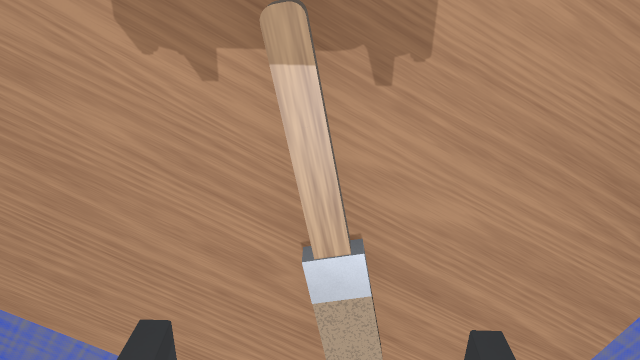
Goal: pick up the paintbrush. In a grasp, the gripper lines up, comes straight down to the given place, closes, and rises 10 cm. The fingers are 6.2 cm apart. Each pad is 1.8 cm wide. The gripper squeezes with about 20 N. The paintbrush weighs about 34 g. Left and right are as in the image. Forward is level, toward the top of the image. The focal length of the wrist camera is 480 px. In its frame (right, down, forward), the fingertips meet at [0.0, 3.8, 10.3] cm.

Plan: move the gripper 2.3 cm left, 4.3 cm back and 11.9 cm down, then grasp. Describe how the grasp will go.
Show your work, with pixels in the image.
Open fingertips: [212, 227] and [341, 231]
Their height above the table: 0.7 cm
Way in: a finger hits the paintbrush at [341, 251].
Answer: A finger hits the paintbrush on the way in.

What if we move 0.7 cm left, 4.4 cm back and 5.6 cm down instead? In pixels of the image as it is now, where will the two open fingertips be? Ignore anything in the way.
[216, 322] and [388, 327]
